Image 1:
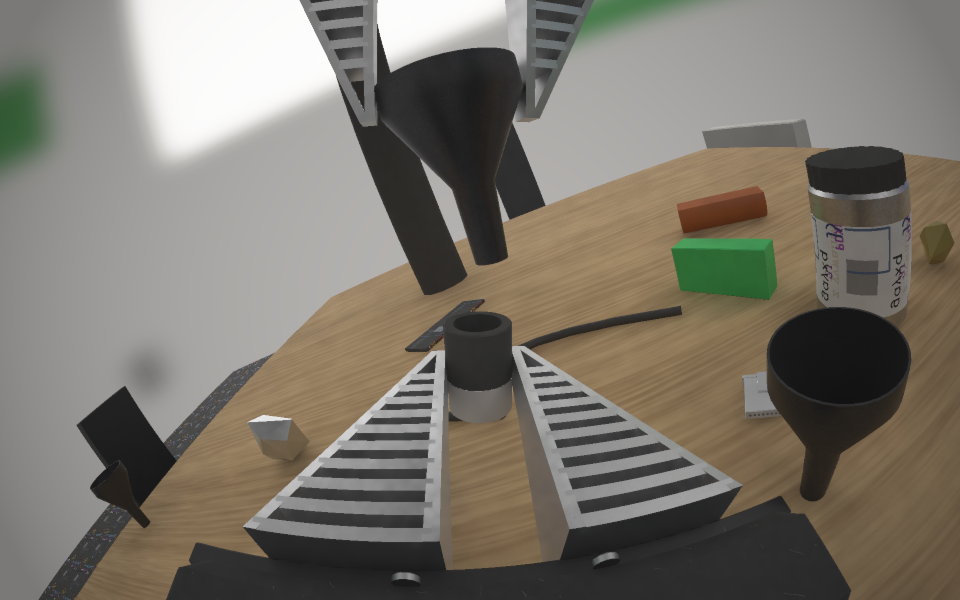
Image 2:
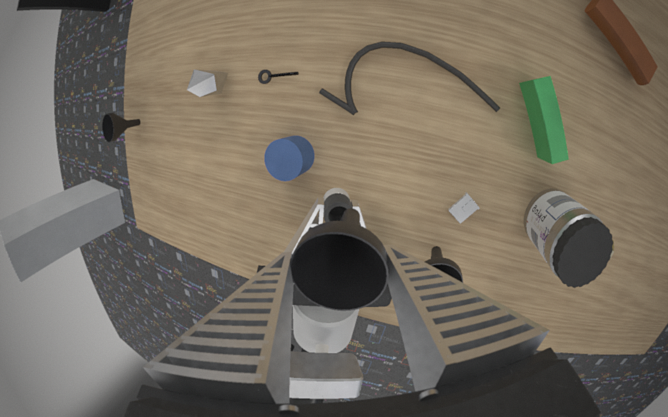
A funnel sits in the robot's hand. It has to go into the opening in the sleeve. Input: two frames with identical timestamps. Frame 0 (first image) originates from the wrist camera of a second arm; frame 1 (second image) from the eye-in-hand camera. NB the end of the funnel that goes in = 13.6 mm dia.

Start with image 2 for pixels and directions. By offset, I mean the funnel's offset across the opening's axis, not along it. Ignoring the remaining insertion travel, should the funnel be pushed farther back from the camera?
Yes.

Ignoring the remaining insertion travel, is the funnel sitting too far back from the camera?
No.

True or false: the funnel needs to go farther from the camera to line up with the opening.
True

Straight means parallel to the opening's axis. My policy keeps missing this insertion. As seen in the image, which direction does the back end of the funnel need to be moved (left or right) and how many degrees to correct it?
Right, 11.8 degrees

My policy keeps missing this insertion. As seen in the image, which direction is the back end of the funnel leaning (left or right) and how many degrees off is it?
Left, 11.8 degrees

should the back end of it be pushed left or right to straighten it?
right

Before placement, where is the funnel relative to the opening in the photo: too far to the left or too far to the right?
It's too far to the right.
